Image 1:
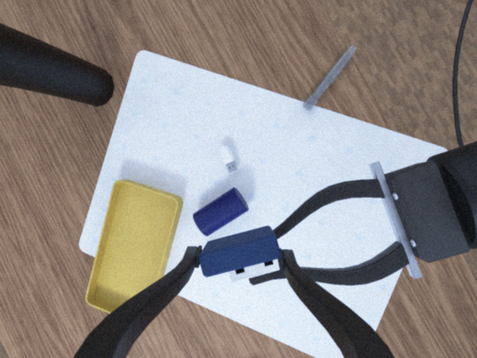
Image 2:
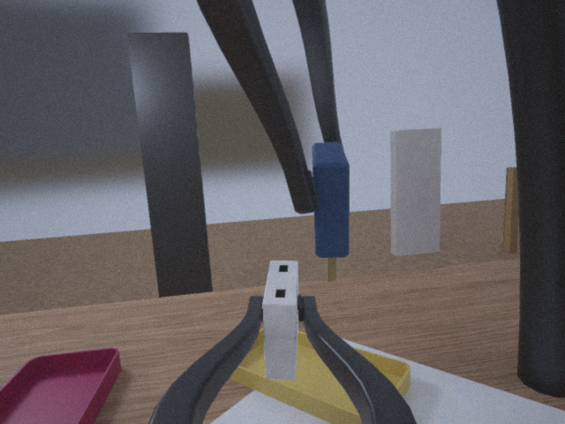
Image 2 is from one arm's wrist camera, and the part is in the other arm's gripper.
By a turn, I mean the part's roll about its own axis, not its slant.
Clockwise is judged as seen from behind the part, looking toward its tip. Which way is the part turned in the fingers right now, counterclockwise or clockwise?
Counterclockwise

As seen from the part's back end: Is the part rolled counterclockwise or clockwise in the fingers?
Counterclockwise

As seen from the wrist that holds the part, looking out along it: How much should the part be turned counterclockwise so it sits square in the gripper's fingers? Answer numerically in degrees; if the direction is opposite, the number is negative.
-17
